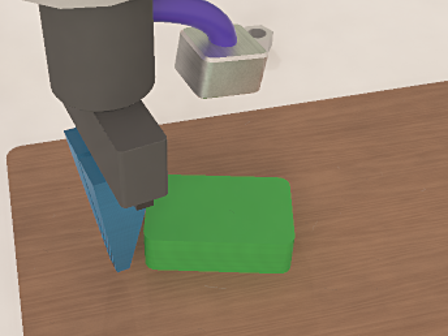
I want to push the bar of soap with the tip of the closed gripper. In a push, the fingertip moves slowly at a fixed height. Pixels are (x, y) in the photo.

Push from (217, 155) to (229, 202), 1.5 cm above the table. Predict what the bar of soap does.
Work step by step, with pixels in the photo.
In the photo, it goes mostly down.
The center of mass is at (218, 222).
The push's line passes right of the center of mass.
Pushing down, right of the center of mass, turns it clockwise.
Answer: It slides, and turns clockwise by about 10° (seen from above).
